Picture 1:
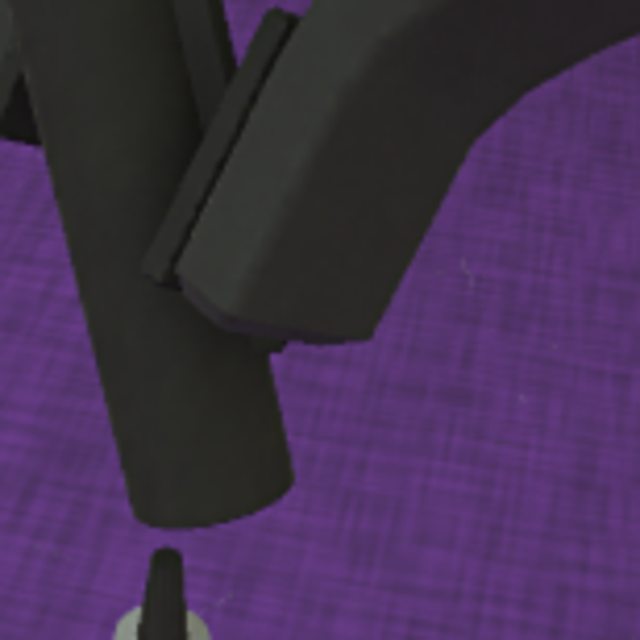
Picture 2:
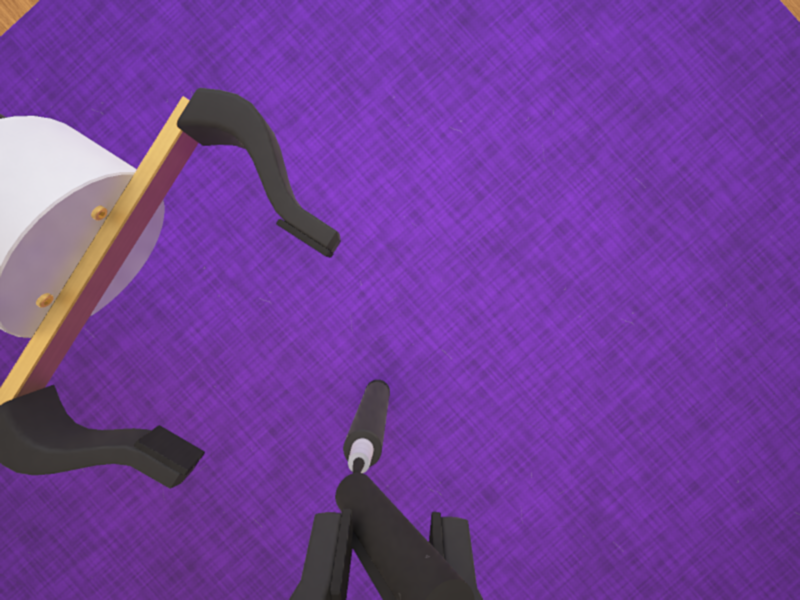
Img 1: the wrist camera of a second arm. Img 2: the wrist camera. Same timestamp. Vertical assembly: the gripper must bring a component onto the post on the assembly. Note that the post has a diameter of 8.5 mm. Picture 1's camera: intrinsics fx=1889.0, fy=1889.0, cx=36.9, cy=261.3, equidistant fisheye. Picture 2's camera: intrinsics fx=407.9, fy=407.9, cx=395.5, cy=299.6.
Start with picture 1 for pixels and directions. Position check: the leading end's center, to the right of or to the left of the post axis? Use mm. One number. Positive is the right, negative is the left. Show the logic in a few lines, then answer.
Leading end at [214, 496], post at [166, 558]
Gap along the axis ≈ 4.4 mm
Pushed straight on, it lands at [211, 539]
Its miss has a component of 42.6 px to the right
Scale that way ≈ 12.7 px/mm
Offset = 42.6 / 12.7 = 3.4 mm
=> 3.4
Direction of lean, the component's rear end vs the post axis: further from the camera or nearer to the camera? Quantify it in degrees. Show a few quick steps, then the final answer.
If it were straight, the component would be seen about 49° from end-on
It's seen about 70° from end-on
Its rear end leans 70 - 49 = 21° further from the camera, so its leading end points nearer to the camera
=> 21 deg further
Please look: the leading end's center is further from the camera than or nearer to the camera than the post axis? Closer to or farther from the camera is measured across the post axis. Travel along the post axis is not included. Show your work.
Picture 1: leading end at [214, 496], post at [166, 558]
Picture 2: leading end at [354, 492], post at [356, 473]
Let g be the gap along the axis, d the offset away from picture 1's camera, and s the offset to the right in picture 1
s ≈ 3.4 mm
In picture 1 it looks 5.0 mm out along the axis: 0.74 g + 0.68 d - 0.01 s = 5.0
In picture 2 it looks 1.0 mm across the axis (right is positive): 0.92 d - 0.39 s = 1.0
Solving: g = 4.5 mm, d = 2.5 mm
=> Further
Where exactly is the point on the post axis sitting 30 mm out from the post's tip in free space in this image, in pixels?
[184, 235]
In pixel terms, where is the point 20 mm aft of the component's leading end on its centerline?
[157, 251]
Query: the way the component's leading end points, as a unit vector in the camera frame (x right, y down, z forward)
[0.24, 0.95, 0.20]
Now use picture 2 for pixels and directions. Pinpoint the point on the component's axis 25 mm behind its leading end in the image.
[384, 531]
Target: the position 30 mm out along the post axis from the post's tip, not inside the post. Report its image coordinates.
[342, 523]
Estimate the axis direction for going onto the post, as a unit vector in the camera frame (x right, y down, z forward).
[0.02, -0.01, 1.00]
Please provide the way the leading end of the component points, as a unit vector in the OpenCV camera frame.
[-0.42, 0.01, 0.91]
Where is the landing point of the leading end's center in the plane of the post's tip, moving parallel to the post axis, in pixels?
[355, 486]
